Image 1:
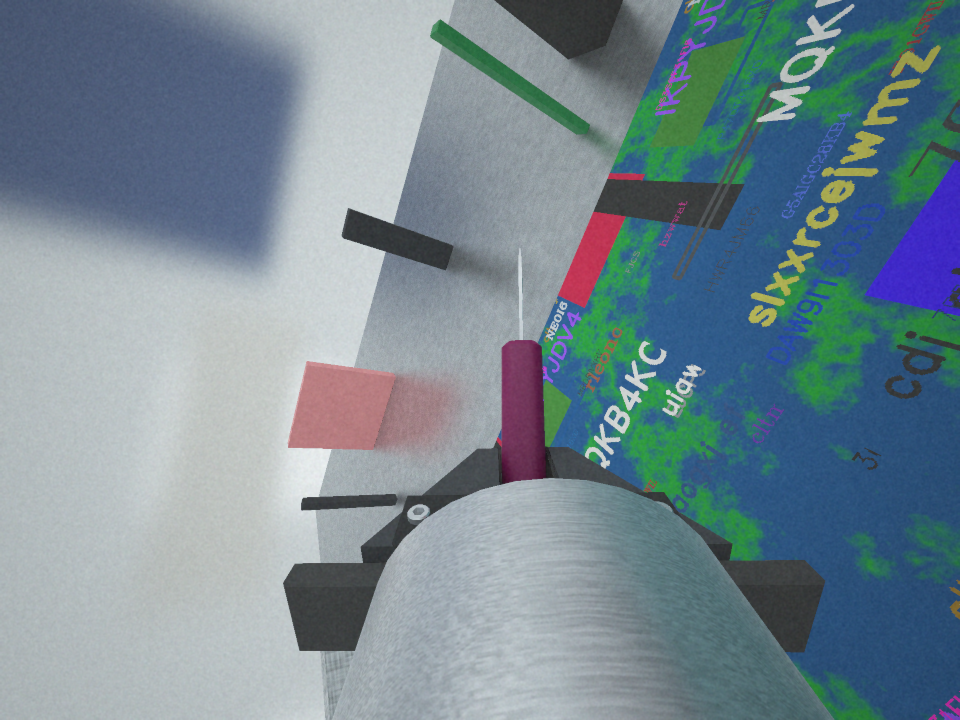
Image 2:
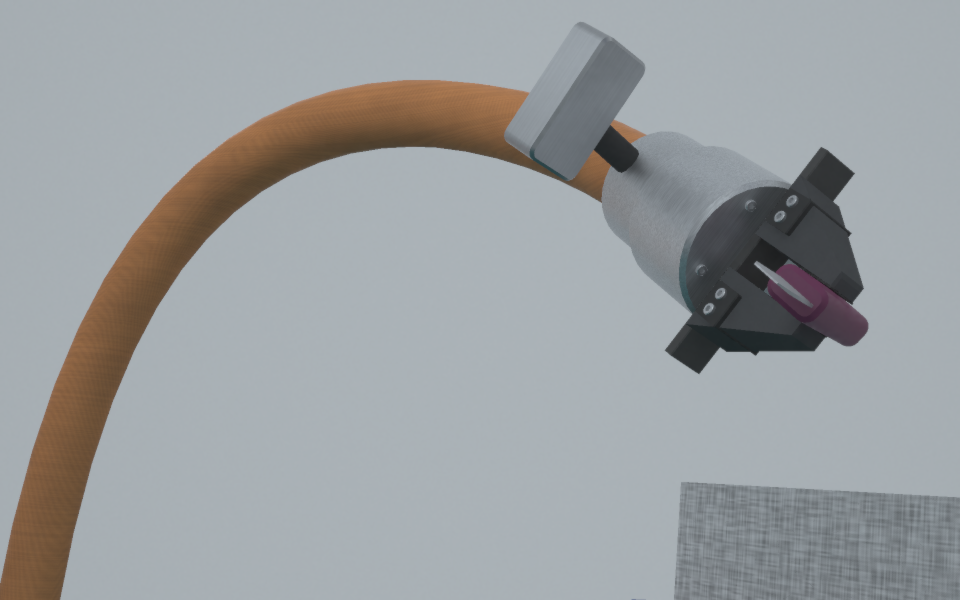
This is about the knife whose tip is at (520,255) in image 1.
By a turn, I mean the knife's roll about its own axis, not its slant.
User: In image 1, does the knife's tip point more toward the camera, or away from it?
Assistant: away
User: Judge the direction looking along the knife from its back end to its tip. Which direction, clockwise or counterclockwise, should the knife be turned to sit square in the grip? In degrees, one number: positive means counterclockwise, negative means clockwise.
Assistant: -5
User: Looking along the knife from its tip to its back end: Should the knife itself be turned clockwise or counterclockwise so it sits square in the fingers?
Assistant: counterclockwise
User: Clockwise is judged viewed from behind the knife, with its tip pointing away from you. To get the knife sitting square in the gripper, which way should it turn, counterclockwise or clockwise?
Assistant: clockwise
